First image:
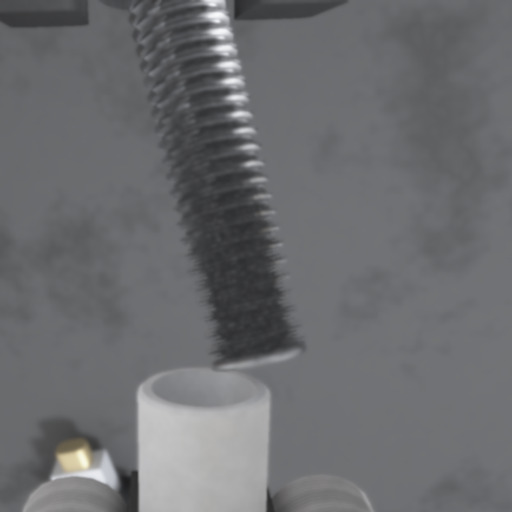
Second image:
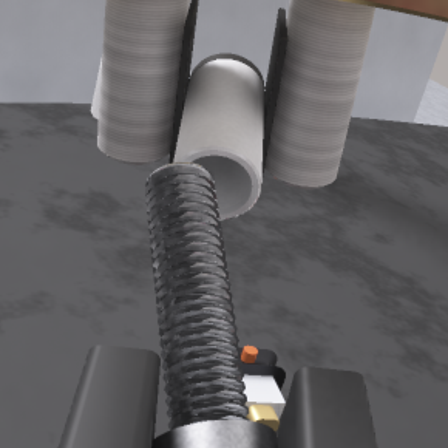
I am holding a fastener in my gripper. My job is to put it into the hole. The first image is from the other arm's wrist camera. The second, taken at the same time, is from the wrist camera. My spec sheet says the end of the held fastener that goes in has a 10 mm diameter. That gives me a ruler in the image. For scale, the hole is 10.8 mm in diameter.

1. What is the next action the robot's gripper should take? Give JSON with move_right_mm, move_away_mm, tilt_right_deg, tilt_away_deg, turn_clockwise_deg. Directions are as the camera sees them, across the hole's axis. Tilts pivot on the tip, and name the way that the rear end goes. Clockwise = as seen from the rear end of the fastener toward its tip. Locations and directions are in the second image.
{"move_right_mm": 5.3, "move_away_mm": 2.2, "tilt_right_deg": -13, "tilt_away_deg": -15, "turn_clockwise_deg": 0}
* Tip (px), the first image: (259, 360)
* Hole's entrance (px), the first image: (203, 387)
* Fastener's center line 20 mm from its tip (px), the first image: (213, 162)
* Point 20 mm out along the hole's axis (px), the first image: (206, 189)
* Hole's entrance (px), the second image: (215, 185)
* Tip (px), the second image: (179, 182)
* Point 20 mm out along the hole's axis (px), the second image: (205, 275)
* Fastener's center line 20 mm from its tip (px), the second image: (194, 303)
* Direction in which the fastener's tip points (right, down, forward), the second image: [-0.09, -0.90, 0.43]
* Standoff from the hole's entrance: 3.6 mm
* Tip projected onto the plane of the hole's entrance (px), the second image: (181, 168)
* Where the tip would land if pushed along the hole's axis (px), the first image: (258, 395)
